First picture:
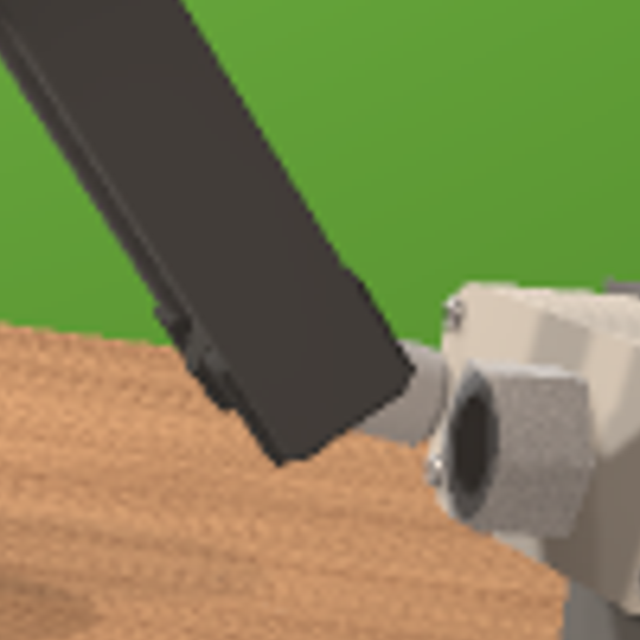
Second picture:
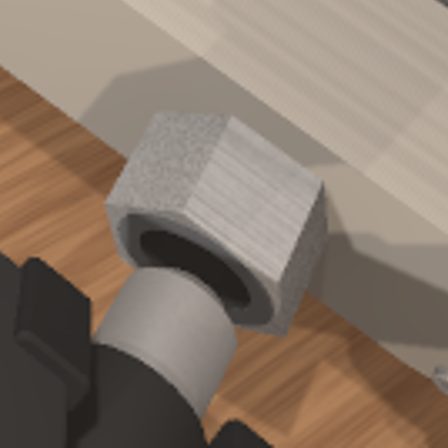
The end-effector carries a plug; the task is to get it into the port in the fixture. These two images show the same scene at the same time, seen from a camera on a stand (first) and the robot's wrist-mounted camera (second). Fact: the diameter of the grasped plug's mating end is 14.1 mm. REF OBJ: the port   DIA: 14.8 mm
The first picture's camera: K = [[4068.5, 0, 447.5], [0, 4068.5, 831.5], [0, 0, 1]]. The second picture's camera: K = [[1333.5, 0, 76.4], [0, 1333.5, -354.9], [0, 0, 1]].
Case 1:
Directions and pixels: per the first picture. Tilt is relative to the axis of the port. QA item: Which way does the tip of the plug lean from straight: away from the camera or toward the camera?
The tip leans 3° toward the camera.
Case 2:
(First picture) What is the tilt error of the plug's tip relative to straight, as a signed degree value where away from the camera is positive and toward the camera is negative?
-3°
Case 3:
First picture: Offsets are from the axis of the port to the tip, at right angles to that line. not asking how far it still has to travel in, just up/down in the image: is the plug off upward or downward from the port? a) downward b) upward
b
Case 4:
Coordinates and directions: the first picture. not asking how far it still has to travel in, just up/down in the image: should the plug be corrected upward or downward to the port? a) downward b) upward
a
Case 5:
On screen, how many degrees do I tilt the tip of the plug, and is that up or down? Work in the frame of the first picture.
11°, up
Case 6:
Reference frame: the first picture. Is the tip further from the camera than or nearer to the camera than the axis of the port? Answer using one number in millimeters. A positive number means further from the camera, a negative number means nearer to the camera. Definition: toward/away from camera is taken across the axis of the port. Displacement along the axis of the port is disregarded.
-0.4
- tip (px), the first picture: (438, 402)
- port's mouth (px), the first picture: (472, 445)
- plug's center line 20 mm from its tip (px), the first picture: (306, 364)
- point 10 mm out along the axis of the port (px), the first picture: (405, 441)
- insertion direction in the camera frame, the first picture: [0.94, 0.03, 0.35]
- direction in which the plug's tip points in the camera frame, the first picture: [0.92, 0.23, 0.32]
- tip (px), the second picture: (187, 301)
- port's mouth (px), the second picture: (193, 269)
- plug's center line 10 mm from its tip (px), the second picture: (147, 374)
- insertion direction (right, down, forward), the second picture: [0.49, -0.59, 0.64]
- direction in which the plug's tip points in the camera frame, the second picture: [0.49, -0.43, 0.76]
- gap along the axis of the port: 5.7 mm
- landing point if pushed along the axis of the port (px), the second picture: (208, 257)
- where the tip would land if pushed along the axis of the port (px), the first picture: (476, 405)
